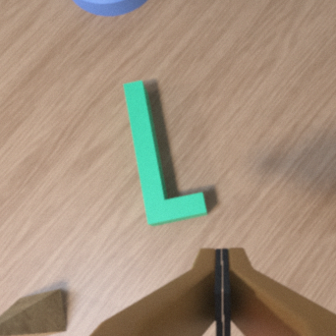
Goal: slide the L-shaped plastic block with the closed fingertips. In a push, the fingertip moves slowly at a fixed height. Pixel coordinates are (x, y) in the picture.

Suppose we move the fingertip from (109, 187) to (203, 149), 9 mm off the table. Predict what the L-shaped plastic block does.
It slides, and turns counterclockwise by about 45° (seen from above).
